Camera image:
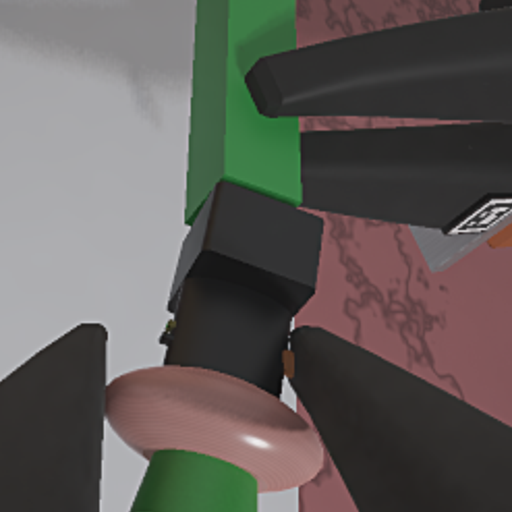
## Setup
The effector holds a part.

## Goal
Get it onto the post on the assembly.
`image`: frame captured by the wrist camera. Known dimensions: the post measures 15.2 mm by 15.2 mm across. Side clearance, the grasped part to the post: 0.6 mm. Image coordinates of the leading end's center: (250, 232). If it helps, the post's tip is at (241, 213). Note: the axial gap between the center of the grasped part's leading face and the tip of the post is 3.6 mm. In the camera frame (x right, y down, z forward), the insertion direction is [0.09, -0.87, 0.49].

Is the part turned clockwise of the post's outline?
No.

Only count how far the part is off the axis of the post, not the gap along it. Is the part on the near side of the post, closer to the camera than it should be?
No

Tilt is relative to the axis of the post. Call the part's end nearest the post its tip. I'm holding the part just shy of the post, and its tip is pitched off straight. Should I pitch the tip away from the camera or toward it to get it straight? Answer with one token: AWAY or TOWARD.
TOWARD

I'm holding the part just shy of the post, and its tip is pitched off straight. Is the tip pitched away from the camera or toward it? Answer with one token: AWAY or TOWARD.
AWAY

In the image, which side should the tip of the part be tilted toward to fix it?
Left

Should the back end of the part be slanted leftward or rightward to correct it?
It should be slanted rightward.

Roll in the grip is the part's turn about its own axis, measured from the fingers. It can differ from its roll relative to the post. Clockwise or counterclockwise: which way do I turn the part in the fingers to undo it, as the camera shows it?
counterclockwise

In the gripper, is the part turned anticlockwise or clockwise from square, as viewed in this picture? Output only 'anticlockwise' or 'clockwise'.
clockwise
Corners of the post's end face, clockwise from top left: (224, 174), (301, 202), (256, 248), (184, 224)
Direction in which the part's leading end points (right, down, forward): [0.23, -0.82, 0.52]
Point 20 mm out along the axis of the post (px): (239, 308)
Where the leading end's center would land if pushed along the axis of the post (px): (250, 216)
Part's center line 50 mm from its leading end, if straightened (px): (248, 504)
